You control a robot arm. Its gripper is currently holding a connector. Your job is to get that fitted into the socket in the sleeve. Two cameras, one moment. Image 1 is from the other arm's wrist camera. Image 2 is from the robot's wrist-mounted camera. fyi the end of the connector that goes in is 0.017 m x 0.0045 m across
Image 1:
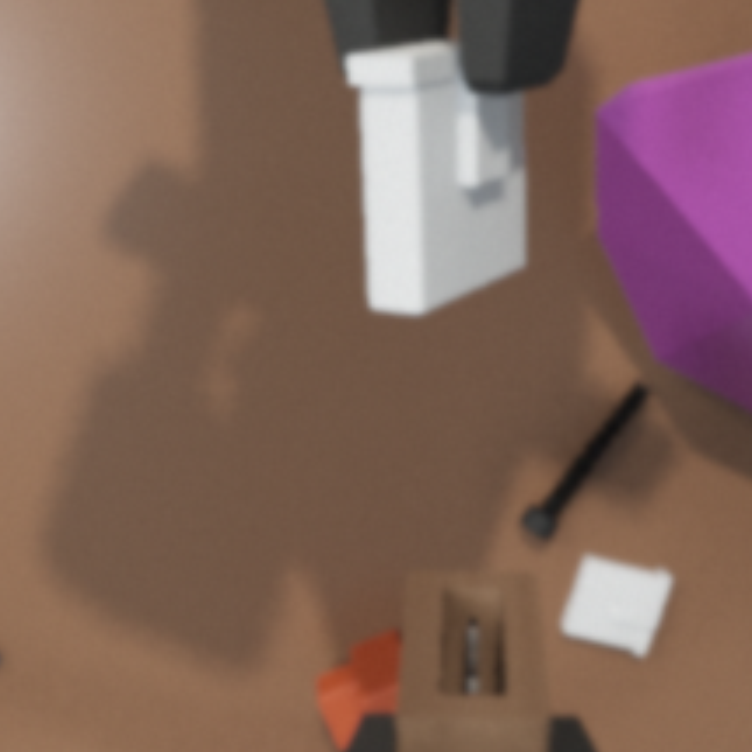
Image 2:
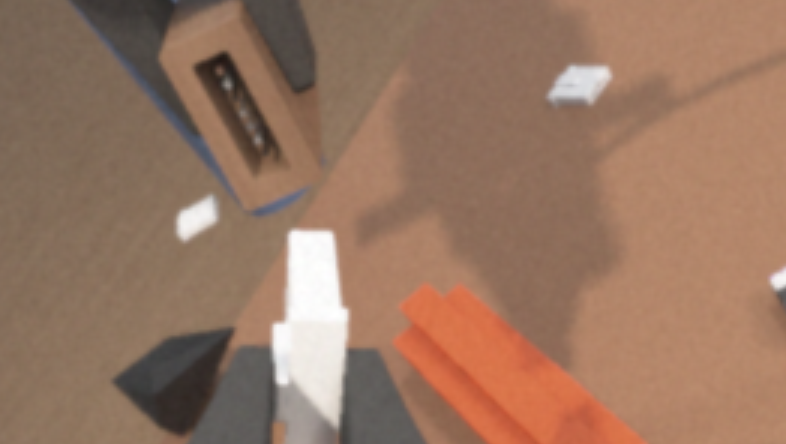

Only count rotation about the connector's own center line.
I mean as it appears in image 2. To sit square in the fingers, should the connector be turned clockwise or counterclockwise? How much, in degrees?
counterclockwise, 2 degrees
